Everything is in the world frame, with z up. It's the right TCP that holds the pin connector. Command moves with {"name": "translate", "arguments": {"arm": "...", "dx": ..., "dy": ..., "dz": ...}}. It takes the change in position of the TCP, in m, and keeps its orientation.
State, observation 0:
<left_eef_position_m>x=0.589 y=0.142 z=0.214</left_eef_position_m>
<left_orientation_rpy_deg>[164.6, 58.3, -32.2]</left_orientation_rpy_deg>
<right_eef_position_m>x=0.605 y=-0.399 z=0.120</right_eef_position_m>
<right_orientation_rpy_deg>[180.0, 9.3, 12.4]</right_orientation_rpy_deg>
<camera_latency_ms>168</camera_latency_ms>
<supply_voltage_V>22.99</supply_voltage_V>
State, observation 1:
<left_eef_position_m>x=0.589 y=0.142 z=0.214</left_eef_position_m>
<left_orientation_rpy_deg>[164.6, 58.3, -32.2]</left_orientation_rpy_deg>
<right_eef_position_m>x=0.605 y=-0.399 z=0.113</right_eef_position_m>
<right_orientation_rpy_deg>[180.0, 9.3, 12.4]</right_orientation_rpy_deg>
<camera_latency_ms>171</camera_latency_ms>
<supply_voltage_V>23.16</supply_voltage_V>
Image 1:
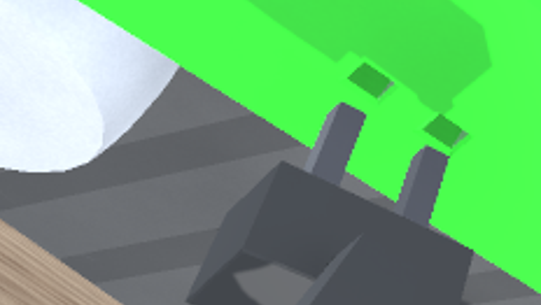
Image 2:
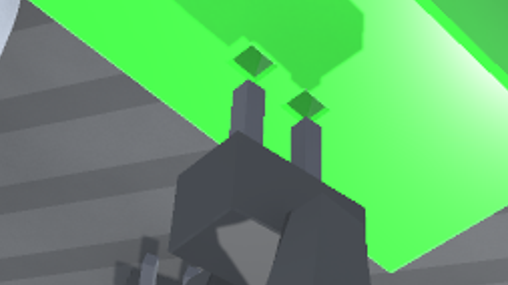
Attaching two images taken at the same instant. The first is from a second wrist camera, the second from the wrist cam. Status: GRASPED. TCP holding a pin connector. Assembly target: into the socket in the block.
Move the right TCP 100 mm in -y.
{"name": "translate", "arguments": {"arm": "right", "dx": 0.000, "dy": -0.100, "dz": 0.000}}
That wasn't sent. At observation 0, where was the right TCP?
x=0.605 y=-0.399 z=0.120
